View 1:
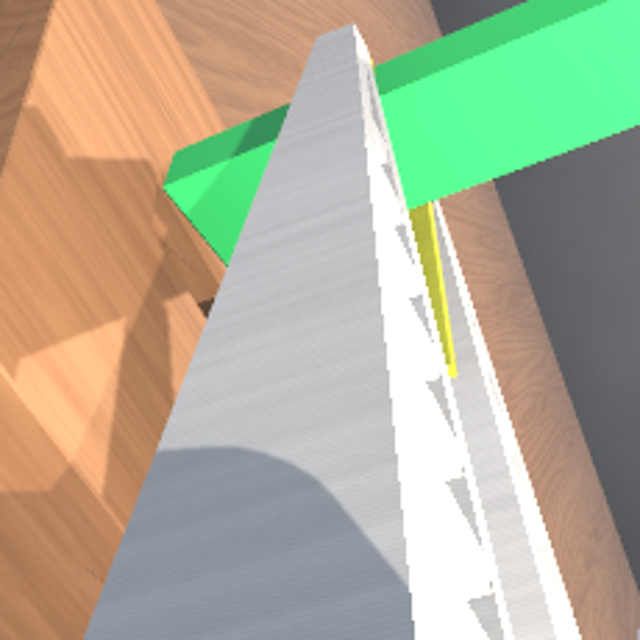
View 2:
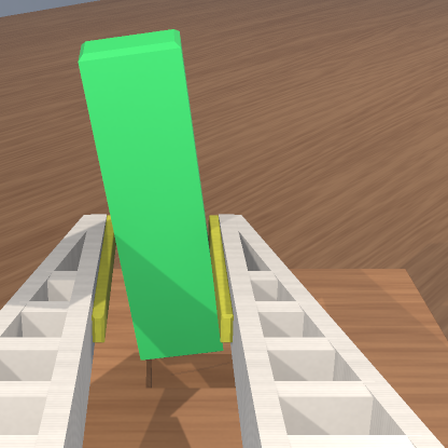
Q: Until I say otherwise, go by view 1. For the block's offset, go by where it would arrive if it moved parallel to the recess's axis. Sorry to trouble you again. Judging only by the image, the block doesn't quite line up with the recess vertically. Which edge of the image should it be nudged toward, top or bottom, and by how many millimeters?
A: Bottom, 6.0 mm
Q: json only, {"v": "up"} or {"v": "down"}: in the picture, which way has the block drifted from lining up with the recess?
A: {"v": "up"}
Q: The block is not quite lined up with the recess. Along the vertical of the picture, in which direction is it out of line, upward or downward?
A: Upward
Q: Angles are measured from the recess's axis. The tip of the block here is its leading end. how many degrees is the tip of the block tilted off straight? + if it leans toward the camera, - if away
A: -12.6°
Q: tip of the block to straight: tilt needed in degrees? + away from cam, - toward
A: -12.6°
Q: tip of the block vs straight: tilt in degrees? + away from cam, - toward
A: +12.6°
